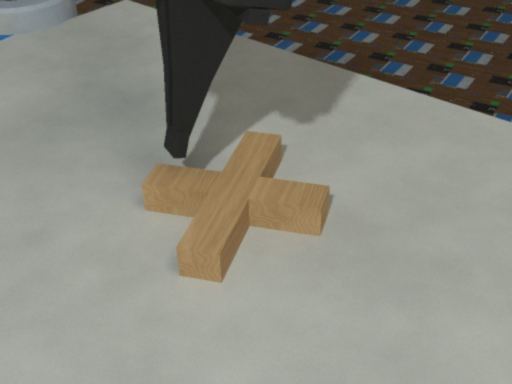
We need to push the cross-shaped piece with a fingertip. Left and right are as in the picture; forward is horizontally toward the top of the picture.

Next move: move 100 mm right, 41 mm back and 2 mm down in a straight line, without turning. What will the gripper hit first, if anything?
Nothing
